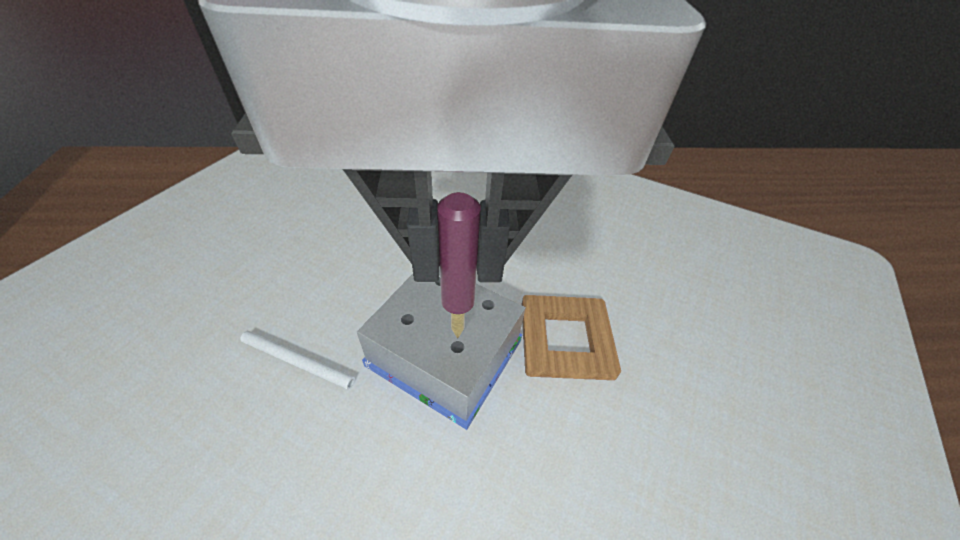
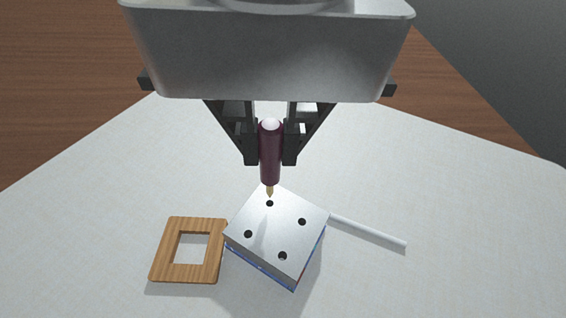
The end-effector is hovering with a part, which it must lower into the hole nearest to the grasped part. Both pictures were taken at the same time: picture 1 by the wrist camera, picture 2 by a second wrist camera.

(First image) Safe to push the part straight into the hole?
Yes. It's lined up and straight, so push it straight in.
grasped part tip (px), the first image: (457, 337)
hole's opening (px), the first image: (457, 347)
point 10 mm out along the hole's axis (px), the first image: (457, 334)
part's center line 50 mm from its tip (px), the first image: (458, 256)
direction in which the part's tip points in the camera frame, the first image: [-0.05, 0.67, 0.74]
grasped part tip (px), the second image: (269, 197)
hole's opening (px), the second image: (269, 203)
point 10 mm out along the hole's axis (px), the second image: (269, 196)
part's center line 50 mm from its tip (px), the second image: (270, 154)
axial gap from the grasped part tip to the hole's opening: 8.2 mm
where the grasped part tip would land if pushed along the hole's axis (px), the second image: (269, 203)
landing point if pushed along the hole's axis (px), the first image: (457, 347)
